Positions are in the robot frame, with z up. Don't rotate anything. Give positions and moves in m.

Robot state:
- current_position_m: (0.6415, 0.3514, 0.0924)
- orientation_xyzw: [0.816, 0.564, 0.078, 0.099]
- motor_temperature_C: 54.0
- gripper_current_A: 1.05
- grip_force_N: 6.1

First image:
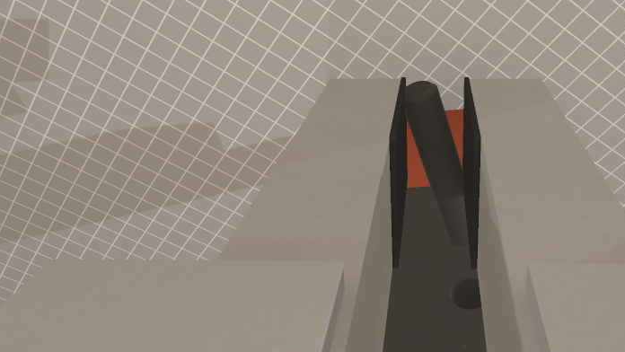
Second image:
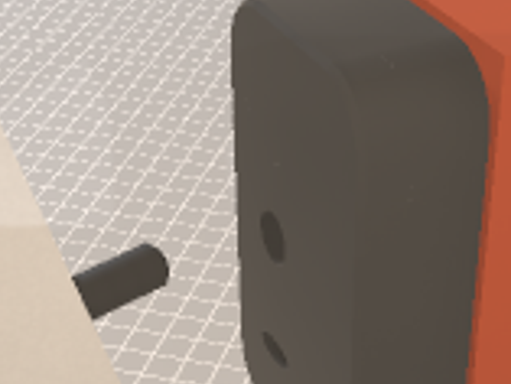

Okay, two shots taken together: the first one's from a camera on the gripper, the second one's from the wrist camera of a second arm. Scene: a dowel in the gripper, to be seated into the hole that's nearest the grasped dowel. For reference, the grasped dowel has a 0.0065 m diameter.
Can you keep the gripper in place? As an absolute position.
(0.6415, 0.3514, 0.0924)
